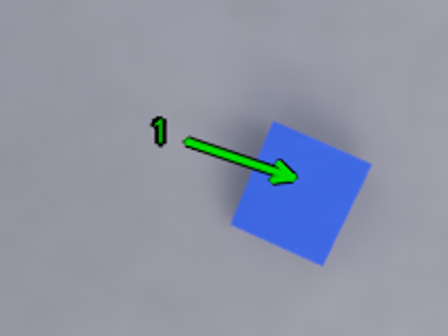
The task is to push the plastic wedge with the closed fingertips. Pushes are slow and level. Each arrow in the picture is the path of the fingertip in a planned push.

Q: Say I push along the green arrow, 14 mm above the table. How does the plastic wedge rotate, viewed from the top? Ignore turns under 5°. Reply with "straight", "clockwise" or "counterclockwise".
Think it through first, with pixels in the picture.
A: The push goes from [187, 141] to [292, 177].
In the picture, it goes mostly right.
The center of mass is at [303, 182].
The push's line passes through the center of mass.
Pushing right, through the center of mass, slides it with almost no turn.
Answer: straight
